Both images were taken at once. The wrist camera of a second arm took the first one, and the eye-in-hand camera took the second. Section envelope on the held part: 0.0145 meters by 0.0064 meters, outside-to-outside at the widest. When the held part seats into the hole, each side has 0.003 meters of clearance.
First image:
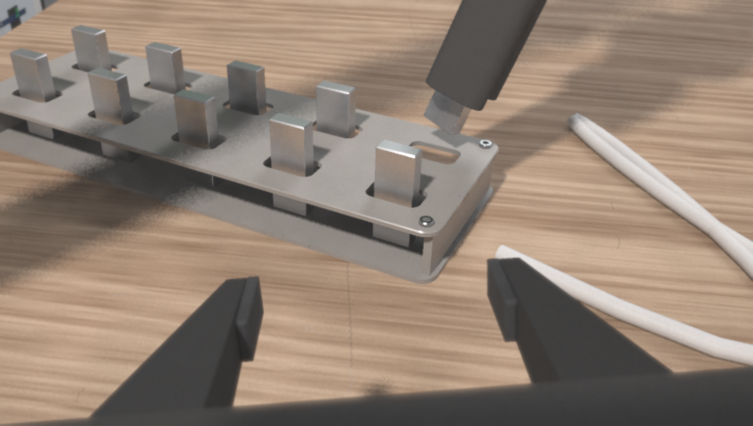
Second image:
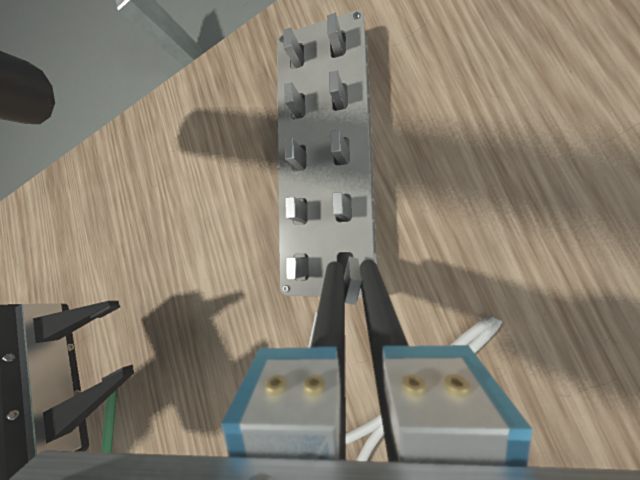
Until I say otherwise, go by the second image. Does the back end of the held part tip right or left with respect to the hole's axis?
Right
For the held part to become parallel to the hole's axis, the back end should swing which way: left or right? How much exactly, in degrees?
11.8° left
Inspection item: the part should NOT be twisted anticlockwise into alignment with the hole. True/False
False
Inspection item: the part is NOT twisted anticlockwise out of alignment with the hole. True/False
True
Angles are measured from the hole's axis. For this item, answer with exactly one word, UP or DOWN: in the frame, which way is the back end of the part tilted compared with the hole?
DOWN
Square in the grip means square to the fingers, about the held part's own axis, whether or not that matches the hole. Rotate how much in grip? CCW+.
+16.5°
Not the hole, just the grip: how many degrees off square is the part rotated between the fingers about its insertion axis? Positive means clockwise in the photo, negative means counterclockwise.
16.5°
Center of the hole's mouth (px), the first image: (432, 152)
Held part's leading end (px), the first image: (441, 125)
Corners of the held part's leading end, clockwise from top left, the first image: (424, 116), (431, 115), (458, 134), (450, 135)
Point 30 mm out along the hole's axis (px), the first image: (439, 78)
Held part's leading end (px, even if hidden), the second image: (351, 267)
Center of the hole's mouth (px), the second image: (345, 266)
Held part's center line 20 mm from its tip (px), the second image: (352, 279)
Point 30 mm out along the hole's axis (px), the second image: (334, 269)
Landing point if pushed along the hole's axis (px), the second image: (353, 266)
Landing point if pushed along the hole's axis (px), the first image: (439, 146)
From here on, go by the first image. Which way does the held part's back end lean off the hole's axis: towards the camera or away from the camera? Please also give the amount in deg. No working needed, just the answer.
5.6° away
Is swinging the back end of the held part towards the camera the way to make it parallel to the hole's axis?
Yes
